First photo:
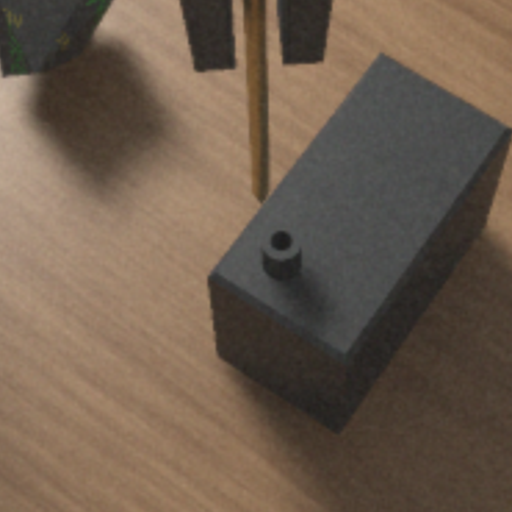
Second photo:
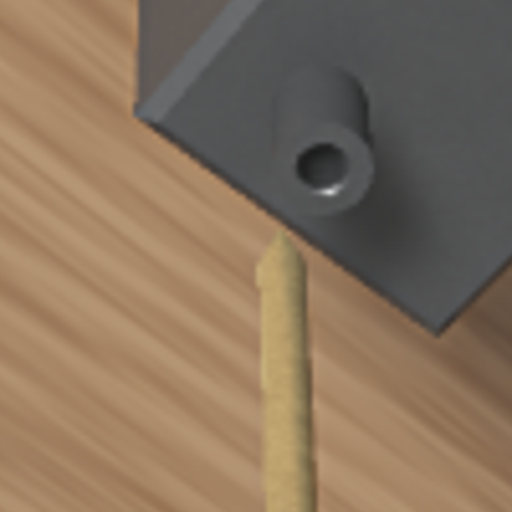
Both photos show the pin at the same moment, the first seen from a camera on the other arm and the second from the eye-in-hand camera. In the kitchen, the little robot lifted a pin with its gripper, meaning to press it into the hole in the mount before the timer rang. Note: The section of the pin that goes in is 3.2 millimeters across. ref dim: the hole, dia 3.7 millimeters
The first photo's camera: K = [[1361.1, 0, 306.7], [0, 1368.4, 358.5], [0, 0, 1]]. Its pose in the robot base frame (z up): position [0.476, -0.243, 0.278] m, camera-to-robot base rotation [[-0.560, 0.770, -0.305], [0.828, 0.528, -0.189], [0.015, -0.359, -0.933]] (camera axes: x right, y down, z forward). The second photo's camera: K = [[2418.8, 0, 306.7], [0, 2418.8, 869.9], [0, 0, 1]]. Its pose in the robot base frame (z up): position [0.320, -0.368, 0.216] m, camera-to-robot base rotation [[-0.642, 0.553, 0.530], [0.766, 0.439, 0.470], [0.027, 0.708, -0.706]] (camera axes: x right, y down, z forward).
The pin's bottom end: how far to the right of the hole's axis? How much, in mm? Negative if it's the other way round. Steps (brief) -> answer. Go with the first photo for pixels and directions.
Leading end at (261, 202), hole at (281, 241)
Gap along the axis ≈ 12.1 mm
Pushed straight in, it lands at (262, 233)
Its miss has a component of 18.8 px to the left
Scale that way ≈ 5.44 px/mm
Offset = 18.8 / 5.44 = 3.5 mm
=> -3.5

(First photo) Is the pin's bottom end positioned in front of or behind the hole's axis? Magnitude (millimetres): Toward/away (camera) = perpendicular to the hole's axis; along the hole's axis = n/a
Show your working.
The first photo: leading end at (261, 202), hole at (281, 241)
The second photo: leading end at (281, 231), hole at (323, 169)
Let g be the gap along the axis, d the offset away from the first photo's camera, and s the offset to the right in the first photo
s ≈ -3.5 mm
In the first photo it looks 6.7 mm out along the axis: 0.44 g + 0.9 d + 0.01 s = 6.7
In the second photo it looks 4.0 mm out along the axis: 0.48 g - 0.87 d + 0.12 s = 4.0
Solving: g = 12.1 mm, d = 1.6 mm
=> behind, 1.6 mm
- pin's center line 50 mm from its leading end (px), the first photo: (255, 37)
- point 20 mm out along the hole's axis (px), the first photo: (281, 189)
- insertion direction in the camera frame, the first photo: [-0.02, 0.36, 0.93]
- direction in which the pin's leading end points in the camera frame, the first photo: [-0.02, 0.36, 0.93]
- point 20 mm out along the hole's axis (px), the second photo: (332, 316)
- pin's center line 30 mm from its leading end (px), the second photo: (291, 485)
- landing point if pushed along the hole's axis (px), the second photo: (278, 146)
